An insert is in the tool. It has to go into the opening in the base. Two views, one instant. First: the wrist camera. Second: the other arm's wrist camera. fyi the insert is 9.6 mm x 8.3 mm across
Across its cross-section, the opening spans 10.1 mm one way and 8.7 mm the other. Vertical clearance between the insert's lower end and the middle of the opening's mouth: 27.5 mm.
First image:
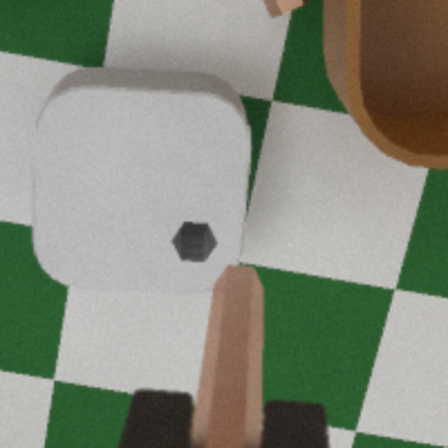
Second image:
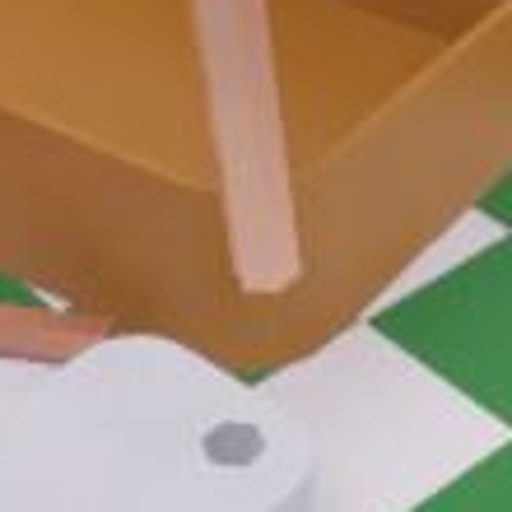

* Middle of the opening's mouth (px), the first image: [194, 242]
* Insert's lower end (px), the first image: [238, 286]
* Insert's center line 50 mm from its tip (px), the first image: [231, 377]
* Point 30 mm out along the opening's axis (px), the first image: [196, 288]
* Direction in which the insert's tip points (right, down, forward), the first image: [0.11, -0.35, 0.93]
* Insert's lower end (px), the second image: [267, 271]
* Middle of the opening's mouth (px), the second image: [234, 443]
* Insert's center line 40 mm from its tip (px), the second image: [230, 29]
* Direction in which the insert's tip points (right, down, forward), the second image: [0.05, 0.76, 0.64]
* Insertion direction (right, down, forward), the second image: [-0.03, 0.78, 0.62]
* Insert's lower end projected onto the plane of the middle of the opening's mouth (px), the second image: [272, 413]
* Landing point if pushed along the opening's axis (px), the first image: [232, 243]
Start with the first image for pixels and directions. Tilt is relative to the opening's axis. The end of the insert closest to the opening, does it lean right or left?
It leans right.
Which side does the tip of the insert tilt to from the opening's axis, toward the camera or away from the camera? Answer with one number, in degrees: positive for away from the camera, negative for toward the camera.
3.3
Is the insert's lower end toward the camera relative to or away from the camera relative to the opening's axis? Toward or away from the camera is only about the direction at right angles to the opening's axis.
Away
